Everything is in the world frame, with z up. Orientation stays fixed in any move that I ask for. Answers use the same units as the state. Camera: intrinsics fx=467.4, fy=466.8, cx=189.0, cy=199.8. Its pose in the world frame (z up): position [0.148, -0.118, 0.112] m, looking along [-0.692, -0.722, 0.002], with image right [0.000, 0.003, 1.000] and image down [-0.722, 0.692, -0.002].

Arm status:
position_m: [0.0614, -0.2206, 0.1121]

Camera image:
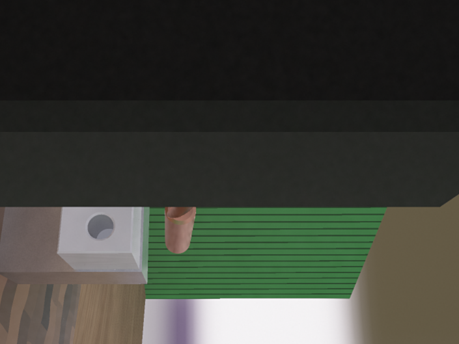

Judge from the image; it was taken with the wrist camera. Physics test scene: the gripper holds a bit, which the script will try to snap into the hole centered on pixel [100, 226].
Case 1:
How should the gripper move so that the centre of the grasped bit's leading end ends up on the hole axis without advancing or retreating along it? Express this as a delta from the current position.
[0.0066, -0.0138, -0.0404]

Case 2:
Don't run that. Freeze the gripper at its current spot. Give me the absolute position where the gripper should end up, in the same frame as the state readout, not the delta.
[0.0614, -0.2206, 0.1121]
